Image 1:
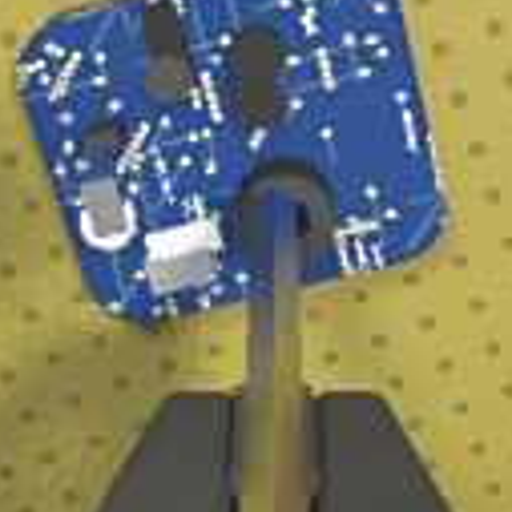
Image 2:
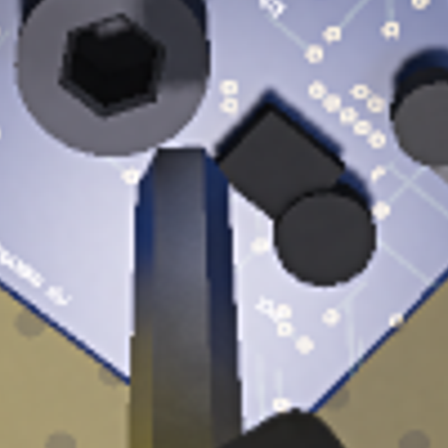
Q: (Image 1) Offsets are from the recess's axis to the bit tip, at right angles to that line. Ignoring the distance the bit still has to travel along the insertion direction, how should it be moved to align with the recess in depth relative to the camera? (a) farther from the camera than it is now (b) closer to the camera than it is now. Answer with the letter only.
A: a
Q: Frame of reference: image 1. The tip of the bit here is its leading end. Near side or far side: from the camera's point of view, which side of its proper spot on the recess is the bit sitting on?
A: Near side
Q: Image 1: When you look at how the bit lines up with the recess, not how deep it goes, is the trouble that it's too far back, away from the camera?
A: No
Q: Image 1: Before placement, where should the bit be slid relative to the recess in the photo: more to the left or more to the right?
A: It should be slid more to the right.
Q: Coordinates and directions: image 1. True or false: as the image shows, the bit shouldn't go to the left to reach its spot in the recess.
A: True
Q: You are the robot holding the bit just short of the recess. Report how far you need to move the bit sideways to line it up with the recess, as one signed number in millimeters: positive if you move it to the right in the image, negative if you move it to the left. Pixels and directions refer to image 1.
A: +1 mm
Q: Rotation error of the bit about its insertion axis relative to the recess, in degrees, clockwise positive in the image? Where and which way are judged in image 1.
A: +14.7
